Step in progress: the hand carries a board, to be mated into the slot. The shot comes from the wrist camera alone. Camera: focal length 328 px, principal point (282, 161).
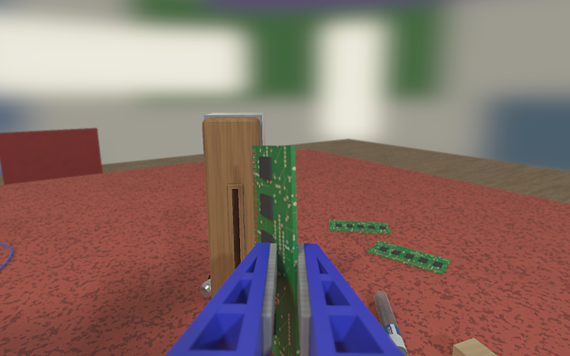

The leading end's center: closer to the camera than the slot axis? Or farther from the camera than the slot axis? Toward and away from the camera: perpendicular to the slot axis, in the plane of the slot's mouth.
Closer
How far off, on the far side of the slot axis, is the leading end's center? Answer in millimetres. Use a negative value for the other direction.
-28
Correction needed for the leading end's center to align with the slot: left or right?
Left
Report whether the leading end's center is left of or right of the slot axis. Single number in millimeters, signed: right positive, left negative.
+5
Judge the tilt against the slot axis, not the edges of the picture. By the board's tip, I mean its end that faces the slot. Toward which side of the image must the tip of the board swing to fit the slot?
Right
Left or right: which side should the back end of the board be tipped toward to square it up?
Left
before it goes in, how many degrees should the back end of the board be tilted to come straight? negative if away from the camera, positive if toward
-16°
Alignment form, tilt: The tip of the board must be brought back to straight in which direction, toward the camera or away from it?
The tip must be brought back 16° toward the camera.
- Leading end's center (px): (256, 239)
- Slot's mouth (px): (237, 263)
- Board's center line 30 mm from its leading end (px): (289, 262)
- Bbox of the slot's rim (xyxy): [231, 189, 243, 330]
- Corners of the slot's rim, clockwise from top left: (231, 189), (238, 189), (243, 330), (237, 330)
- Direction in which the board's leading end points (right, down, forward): [-0.43, -0.04, 0.90]
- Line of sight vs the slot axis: 30°
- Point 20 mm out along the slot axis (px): (230, 285)
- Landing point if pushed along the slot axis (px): (261, 215)
